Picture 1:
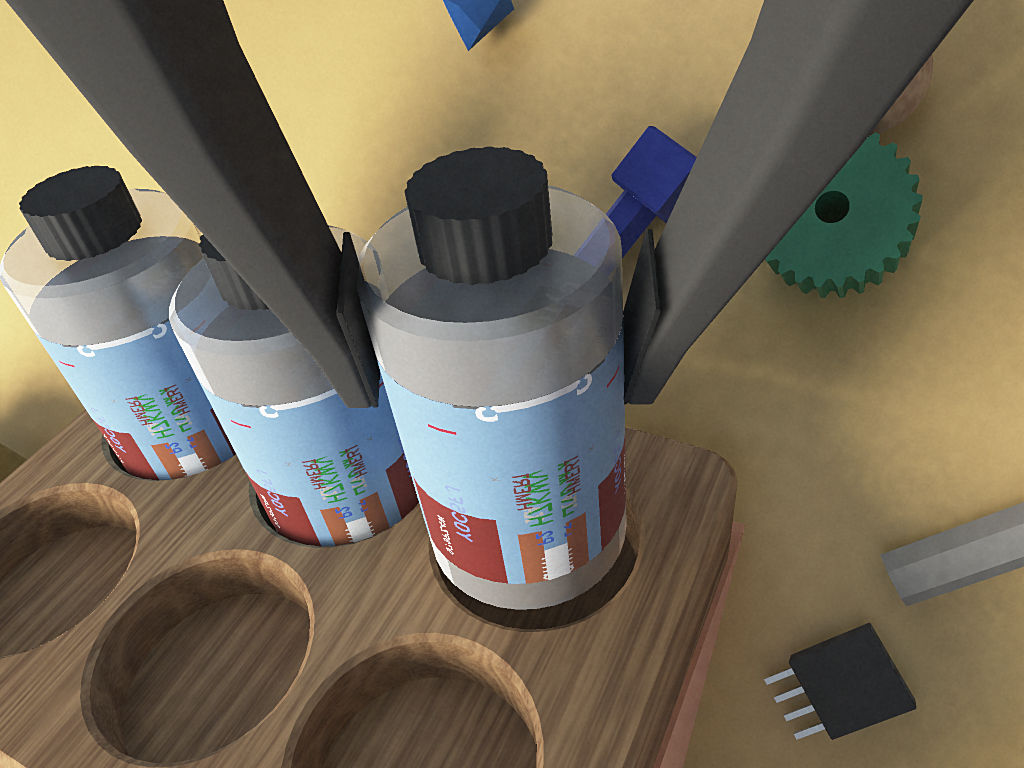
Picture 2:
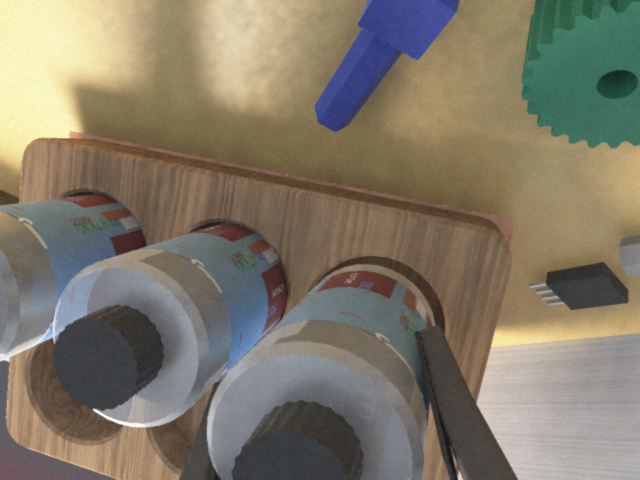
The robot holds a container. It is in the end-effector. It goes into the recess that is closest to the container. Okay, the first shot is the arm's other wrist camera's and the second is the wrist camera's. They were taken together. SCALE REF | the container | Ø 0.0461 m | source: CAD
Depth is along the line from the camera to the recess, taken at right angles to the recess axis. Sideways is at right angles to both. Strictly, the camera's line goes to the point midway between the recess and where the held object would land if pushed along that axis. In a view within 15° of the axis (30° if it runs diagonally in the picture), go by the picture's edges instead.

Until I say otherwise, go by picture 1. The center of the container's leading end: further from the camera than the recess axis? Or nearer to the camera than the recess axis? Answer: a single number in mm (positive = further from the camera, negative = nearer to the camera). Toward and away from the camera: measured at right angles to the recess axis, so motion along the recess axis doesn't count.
0.3
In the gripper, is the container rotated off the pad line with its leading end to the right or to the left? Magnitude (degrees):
6° right
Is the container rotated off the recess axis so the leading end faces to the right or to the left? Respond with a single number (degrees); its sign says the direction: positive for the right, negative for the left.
0
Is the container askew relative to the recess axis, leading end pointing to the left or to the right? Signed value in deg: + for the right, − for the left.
0
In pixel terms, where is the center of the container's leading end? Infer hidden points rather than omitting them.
(528, 527)
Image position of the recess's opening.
(535, 532)
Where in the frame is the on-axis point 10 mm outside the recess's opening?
(531, 507)
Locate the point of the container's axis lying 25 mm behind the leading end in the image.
(518, 458)
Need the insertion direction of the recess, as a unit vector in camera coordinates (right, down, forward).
[0.11, 0.73, 0.68]
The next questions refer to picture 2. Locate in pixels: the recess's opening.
(372, 326)
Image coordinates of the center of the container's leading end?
(367, 328)
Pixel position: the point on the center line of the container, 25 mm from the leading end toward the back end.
(355, 354)
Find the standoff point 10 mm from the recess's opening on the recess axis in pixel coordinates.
(368, 335)
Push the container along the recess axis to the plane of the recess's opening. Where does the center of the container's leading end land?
(368, 326)
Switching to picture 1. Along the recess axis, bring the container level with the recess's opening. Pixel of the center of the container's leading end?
(529, 532)
